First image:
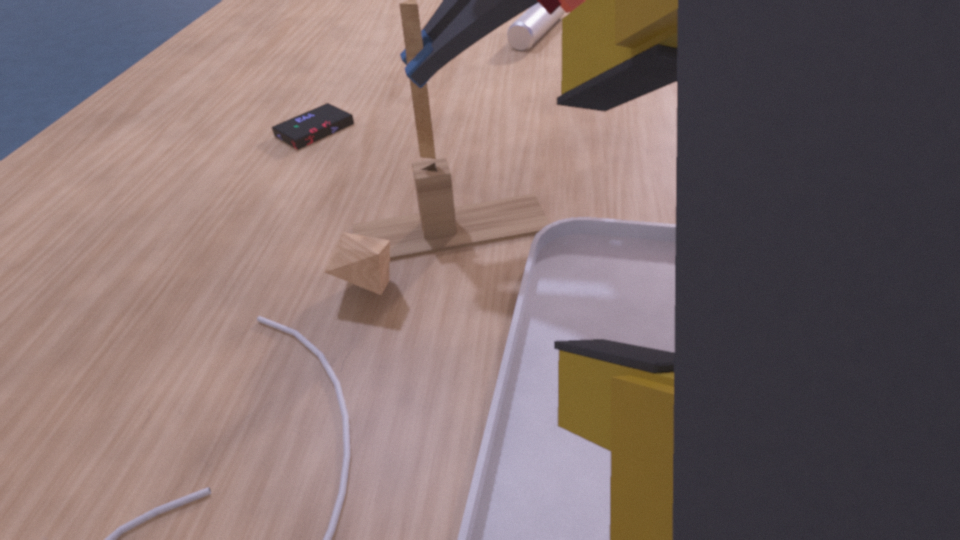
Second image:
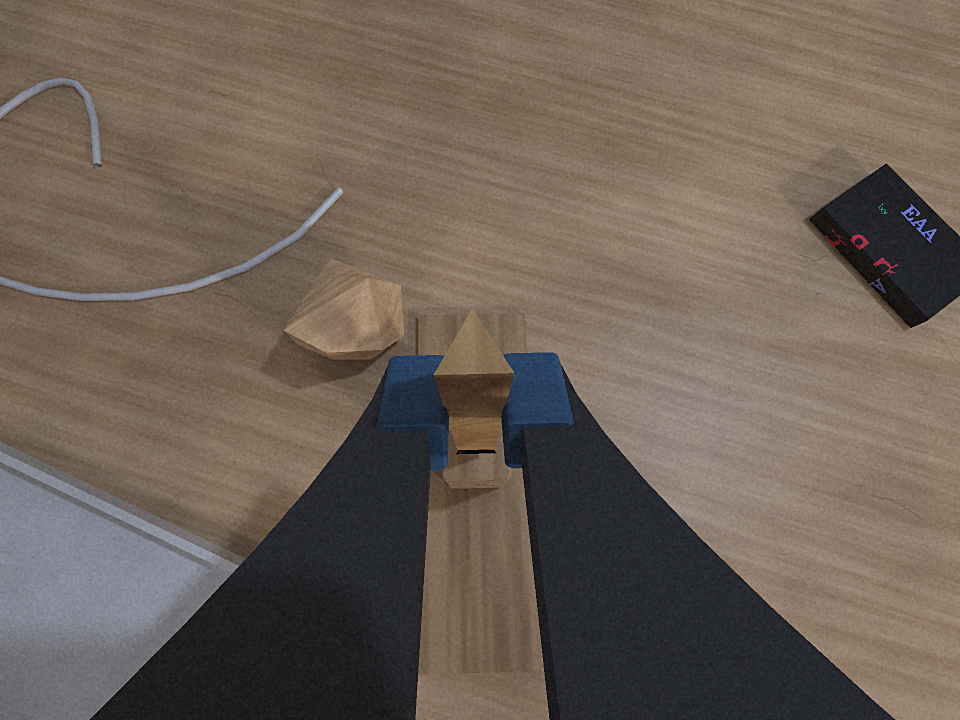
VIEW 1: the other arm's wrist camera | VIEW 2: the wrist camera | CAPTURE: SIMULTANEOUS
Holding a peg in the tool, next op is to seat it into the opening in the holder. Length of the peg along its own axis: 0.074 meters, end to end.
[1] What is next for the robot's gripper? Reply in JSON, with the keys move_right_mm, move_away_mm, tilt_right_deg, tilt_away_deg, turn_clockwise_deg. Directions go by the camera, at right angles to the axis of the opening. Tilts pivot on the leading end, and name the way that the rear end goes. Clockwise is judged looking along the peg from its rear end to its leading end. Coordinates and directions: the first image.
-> {"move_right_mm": -0.2, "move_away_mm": 0.0, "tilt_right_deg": 0, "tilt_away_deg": 0, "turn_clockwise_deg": 0}
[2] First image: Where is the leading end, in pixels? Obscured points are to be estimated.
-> x=429, y=155
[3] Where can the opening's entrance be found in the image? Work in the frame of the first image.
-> x=431, y=168
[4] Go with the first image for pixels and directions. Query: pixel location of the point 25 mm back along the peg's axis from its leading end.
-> x=424, y=109
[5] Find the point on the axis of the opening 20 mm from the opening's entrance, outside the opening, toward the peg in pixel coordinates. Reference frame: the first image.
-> x=426, y=132
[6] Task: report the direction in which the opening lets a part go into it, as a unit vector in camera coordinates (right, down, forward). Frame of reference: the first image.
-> [0.06, 0.75, 0.66]
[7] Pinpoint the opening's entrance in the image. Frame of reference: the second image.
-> x=475, y=442
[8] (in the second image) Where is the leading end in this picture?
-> x=475, y=438
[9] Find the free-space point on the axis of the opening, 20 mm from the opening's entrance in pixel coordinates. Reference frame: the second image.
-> x=475, y=430
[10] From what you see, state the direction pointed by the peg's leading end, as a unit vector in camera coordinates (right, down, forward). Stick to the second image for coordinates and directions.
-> [0.00, 0.26, 0.97]
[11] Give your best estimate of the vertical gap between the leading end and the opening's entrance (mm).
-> 7.0
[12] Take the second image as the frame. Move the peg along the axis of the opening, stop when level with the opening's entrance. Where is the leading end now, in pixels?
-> x=476, y=442
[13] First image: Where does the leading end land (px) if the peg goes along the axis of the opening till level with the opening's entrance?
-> x=431, y=167
